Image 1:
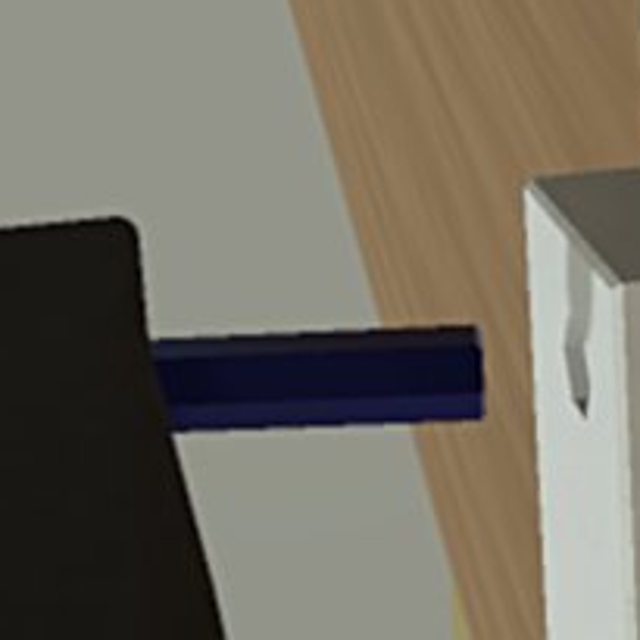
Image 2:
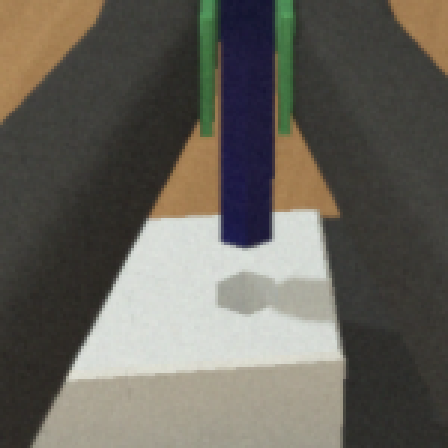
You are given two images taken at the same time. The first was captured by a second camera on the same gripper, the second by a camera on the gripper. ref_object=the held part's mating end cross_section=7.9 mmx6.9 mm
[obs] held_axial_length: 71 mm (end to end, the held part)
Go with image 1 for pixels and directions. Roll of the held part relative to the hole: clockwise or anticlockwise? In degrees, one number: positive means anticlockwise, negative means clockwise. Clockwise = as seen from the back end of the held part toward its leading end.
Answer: -3.1

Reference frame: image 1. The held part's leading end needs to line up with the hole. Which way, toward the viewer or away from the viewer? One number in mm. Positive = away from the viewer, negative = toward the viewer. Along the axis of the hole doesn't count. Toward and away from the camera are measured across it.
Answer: -0.9

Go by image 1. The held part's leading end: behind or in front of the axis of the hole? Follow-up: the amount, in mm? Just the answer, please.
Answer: 0.9 mm behind

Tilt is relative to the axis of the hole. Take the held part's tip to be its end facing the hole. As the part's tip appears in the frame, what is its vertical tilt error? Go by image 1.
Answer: Tip tilted down

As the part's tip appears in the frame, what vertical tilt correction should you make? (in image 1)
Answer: Tip tilted up

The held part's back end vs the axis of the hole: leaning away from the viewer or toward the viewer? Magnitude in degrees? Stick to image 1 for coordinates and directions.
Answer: 8.2 degrees away

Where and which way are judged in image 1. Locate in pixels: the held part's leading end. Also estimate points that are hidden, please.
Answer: (483,372)

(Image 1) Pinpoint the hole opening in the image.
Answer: (576,366)

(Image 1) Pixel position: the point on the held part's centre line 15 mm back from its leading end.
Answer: (301,379)

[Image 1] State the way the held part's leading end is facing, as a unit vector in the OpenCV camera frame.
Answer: [0.99, -0.06, -0.09]

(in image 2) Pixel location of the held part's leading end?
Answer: (246,236)

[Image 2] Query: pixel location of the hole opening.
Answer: (246,292)

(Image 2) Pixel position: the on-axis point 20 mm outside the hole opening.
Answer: (247,154)

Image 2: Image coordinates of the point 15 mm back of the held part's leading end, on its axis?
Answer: (247,123)

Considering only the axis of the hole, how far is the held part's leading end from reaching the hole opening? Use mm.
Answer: 7.6 mm

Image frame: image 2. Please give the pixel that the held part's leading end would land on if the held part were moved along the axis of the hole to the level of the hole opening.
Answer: (246,287)

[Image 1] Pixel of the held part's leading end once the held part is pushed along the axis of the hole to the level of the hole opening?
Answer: (573,362)

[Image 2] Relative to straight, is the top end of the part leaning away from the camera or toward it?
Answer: It leans 8.9 degrees away from the camera.

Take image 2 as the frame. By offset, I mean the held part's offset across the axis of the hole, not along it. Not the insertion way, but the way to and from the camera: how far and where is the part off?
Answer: 1.0 mm too far from the camera
